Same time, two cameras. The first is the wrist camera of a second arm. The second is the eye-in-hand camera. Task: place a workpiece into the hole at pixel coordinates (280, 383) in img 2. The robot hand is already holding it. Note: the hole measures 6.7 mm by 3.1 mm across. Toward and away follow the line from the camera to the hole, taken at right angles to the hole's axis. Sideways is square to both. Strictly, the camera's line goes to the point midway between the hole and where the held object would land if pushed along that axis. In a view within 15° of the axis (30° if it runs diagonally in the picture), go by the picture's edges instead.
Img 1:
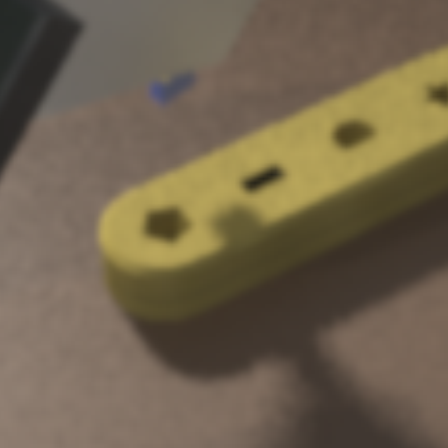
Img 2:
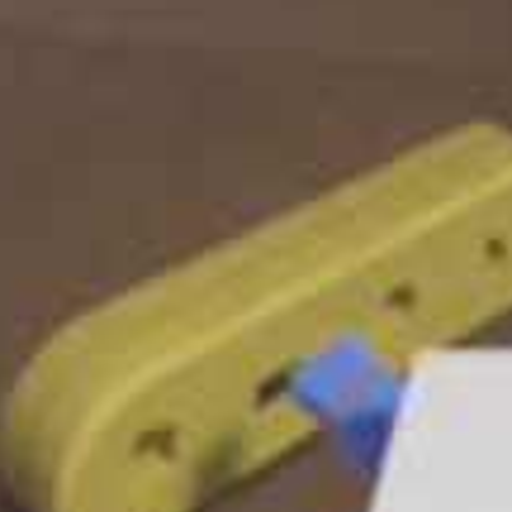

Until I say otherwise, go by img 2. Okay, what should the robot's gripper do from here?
Tilt the workpiece's back end 3° up in the image, pivoting on its tip. Roll it 12° clockwise, as seen from its back end. Move the workpiece 3.1 mm down in the image and 13.8 mm away from the camera. Then push it straight in.

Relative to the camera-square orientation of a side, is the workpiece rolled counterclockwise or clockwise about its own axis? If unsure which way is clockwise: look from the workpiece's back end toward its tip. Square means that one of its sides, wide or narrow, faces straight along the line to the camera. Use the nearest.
Clockwise
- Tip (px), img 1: x=173, y=90
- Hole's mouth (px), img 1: x=263, y=178
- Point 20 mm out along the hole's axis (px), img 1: x=262, y=78
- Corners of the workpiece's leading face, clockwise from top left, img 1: x=149, y=97, x=182, y=73, x=196, y=83, x=163, y=107
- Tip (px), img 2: x=316, y=364
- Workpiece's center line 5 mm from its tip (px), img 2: x=352, y=397
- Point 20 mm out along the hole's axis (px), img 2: x=426, y=498
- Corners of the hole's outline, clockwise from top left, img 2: x=256, y=384, x=306, y=354, x=304, y=382, x=254, y=412
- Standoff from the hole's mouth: 11.8 mm
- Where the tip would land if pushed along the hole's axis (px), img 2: x=232, y=300
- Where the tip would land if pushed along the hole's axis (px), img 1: x=176, y=148

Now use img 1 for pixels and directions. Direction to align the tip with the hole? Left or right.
Right

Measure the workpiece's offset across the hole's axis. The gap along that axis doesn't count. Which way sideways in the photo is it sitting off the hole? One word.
left
